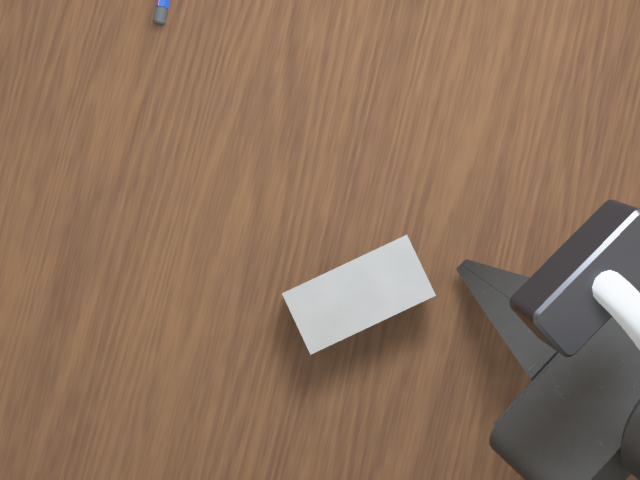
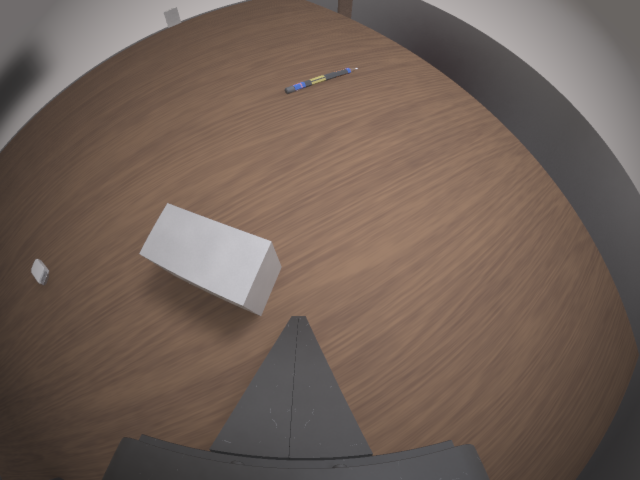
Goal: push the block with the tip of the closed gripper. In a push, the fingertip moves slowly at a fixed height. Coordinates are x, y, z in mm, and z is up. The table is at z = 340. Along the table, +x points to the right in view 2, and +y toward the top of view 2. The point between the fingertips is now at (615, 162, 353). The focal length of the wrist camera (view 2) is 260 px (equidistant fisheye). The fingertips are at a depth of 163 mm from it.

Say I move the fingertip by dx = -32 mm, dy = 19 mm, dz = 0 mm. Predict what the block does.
It slides along with almost no turn.

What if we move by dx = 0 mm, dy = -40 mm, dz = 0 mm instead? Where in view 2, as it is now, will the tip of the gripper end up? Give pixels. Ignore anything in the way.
(298, 380)

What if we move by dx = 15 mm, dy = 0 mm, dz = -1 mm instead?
(321, 319)

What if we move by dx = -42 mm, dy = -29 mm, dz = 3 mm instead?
(233, 359)

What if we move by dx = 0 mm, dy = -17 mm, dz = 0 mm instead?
(298, 345)
